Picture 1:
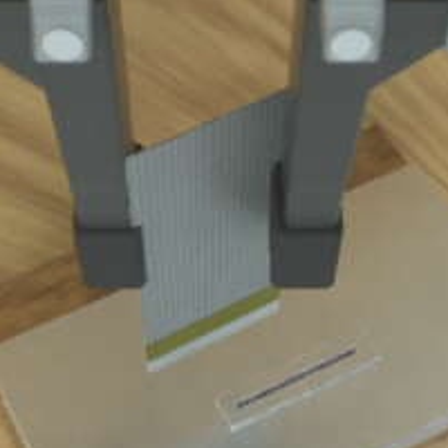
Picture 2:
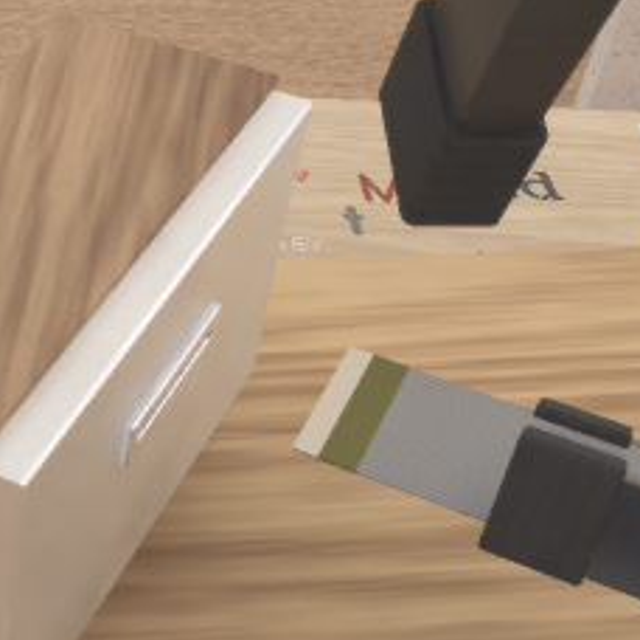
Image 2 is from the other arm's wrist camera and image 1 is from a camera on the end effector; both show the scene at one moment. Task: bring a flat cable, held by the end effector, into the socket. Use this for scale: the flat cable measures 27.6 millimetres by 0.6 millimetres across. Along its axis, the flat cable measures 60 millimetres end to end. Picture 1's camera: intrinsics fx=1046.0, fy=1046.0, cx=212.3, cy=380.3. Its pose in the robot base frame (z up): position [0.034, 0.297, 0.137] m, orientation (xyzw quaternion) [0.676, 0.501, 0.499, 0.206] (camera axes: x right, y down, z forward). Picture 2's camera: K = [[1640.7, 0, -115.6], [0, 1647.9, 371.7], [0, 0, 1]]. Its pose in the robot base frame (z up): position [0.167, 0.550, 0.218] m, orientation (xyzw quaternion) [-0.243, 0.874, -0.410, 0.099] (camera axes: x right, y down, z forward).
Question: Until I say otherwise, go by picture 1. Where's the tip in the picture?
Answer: [213, 340]
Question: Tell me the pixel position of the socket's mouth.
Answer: [298, 376]
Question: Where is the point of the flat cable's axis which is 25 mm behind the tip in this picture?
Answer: [214, 264]
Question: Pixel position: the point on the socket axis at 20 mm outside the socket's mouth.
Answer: [306, 325]
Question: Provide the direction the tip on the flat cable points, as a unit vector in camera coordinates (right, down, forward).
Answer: [0.00, 0.47, 0.88]
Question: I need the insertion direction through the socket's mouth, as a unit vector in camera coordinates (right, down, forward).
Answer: [0.00, 0.47, 0.88]
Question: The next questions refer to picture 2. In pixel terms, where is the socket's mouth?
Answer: [176, 383]
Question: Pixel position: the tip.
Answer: [321, 396]
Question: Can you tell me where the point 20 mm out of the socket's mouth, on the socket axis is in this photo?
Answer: [300, 430]
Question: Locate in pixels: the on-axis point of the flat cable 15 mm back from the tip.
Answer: [414, 429]
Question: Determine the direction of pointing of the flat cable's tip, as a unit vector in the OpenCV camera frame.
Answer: [-0.86, -0.34, 0.37]
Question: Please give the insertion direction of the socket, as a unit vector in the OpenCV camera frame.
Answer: [-0.86, -0.34, 0.37]
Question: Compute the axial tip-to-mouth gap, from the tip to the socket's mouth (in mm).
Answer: 18.9
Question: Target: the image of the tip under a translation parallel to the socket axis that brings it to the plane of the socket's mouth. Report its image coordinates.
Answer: [210, 355]
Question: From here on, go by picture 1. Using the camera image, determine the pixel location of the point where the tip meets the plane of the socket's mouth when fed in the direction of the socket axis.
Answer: [213, 387]
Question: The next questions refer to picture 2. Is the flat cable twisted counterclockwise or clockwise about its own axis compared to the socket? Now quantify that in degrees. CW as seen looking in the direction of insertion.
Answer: 2 deg counterclockwise
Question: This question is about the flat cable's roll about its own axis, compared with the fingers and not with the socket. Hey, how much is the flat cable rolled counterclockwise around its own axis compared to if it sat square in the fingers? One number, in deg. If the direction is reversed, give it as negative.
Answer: +30
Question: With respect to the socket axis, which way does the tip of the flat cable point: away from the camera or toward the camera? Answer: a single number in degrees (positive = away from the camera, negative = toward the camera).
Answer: 0
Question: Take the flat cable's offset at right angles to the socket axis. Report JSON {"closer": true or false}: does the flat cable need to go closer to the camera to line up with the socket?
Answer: {"closer": true}
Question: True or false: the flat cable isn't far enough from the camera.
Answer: False
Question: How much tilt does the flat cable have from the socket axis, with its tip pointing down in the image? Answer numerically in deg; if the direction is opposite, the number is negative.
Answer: 0
